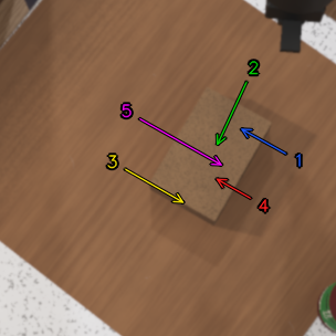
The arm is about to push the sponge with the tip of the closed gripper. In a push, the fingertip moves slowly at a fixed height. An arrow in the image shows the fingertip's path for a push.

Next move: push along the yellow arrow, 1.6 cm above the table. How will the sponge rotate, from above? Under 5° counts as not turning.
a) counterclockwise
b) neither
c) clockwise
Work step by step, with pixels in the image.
The push goes from [125, 169] to [182, 202].
In the image, it goes mostly right.
The center of mass is at [210, 156].
The push's line passes below the center of mass.
Pushing right, below the center of mass, turns it counterclockwise.
Answer: a
